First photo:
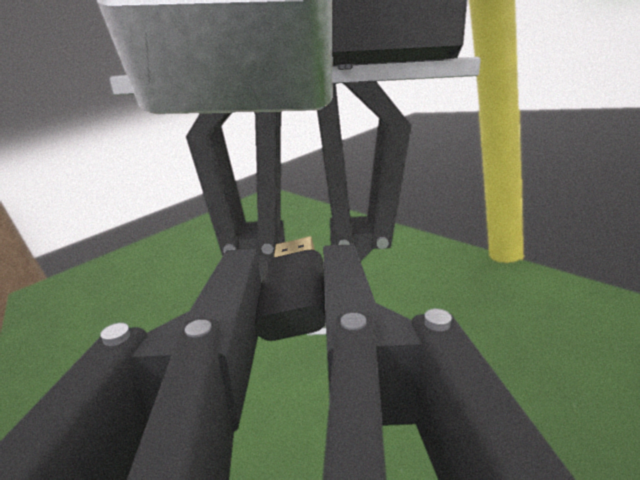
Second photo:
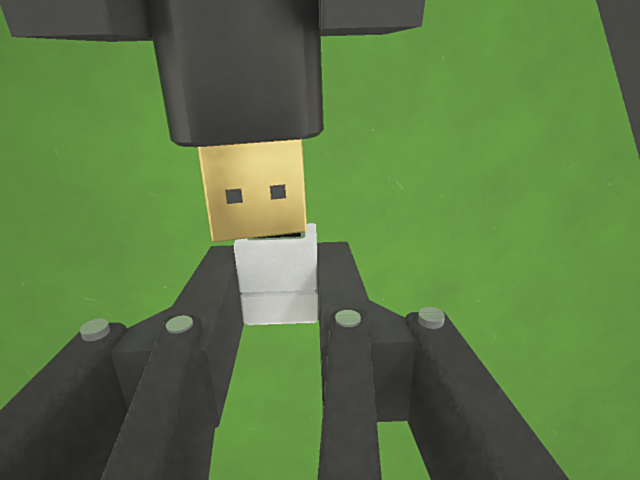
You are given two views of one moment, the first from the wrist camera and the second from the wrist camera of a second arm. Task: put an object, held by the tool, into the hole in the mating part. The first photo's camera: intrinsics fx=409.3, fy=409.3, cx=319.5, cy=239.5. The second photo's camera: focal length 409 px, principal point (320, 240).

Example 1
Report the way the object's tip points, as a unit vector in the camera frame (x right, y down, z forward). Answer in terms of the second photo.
[0.04, 0.92, 0.39]
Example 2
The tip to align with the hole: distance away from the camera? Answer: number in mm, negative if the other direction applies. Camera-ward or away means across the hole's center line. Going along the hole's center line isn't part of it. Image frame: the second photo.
45.3
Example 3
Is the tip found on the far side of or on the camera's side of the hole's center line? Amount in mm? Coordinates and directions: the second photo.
45.3 mm to the camera's side
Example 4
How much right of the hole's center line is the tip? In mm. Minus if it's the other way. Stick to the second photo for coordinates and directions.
-2.9
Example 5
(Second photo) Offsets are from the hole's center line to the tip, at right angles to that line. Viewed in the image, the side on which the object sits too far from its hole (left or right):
Left
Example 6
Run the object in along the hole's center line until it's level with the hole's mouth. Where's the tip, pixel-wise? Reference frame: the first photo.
(297, 222)
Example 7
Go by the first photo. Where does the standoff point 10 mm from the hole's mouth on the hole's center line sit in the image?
(310, 337)
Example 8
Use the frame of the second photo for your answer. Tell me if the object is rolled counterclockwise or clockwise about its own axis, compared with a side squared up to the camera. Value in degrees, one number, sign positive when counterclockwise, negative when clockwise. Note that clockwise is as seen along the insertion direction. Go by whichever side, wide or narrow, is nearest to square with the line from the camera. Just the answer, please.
3
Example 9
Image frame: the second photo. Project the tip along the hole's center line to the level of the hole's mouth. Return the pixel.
(270, 354)
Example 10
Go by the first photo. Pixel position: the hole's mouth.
(310, 322)
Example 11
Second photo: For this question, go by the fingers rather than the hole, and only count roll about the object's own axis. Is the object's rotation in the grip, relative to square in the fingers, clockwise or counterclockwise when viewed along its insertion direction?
Counterclockwise
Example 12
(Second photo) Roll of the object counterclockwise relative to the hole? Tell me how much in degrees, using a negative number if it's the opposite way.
11
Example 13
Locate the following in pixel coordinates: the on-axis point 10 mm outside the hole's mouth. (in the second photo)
(273, 196)
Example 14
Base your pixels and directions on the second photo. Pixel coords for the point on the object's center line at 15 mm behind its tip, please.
(246, 112)
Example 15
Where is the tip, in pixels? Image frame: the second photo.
(259, 231)
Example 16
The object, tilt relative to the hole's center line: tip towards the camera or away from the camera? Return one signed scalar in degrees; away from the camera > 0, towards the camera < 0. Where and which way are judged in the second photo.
-2
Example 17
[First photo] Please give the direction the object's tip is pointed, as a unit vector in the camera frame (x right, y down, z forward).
[-0.02, -0.44, 0.90]
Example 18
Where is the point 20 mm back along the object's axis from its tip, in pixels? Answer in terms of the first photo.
(293, 278)
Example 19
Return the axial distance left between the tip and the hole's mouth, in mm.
20.4
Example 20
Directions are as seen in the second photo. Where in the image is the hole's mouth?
(276, 234)
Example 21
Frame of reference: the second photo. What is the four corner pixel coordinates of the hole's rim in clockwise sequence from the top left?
(253, 231), (301, 229), (300, 237), (251, 238)
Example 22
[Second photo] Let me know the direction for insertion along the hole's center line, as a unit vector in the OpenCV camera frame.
[0.02, 0.91, 0.42]
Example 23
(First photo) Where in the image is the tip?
(295, 246)
